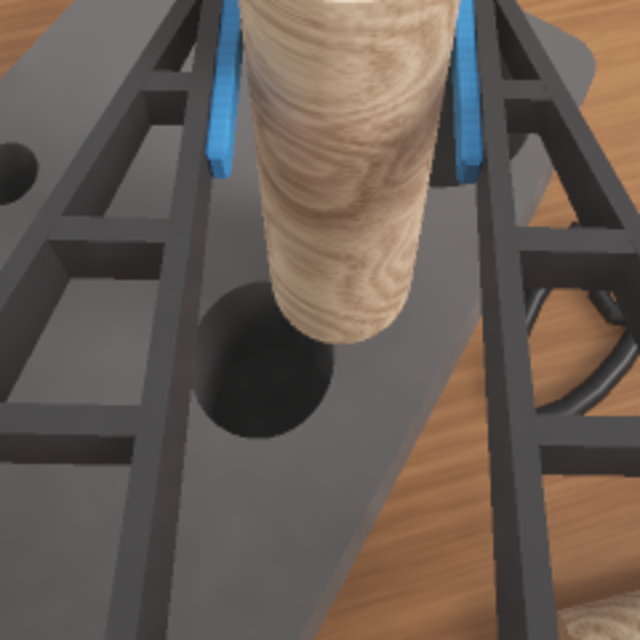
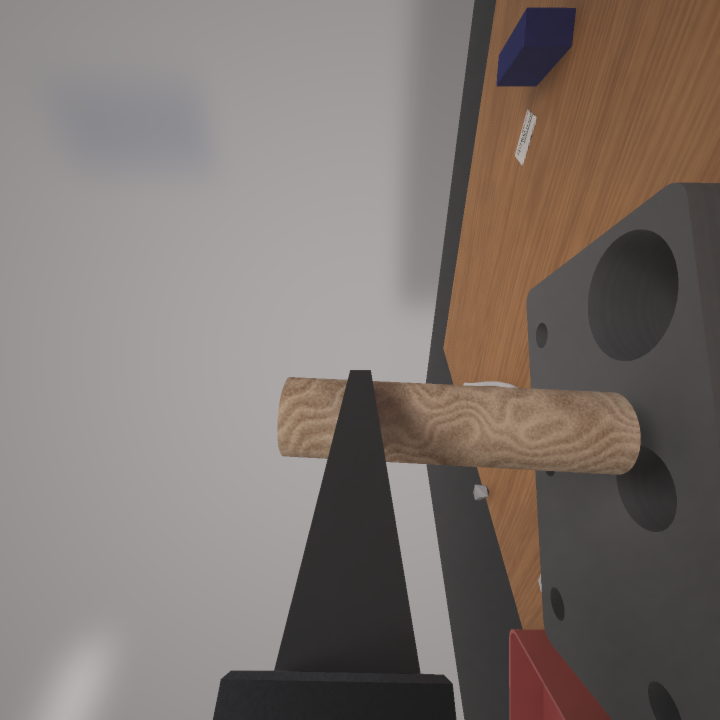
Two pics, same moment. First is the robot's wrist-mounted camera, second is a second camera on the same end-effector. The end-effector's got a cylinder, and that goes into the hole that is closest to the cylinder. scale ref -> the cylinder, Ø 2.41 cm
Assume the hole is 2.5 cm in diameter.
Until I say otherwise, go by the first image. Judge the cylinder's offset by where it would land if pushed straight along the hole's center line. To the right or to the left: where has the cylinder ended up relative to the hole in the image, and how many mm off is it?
To the right, 14.6 mm
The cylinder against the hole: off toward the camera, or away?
away
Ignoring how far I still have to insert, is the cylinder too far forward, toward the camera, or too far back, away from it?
It's too far back.
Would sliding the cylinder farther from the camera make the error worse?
Yes
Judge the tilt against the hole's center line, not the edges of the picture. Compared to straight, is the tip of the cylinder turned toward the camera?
Yes
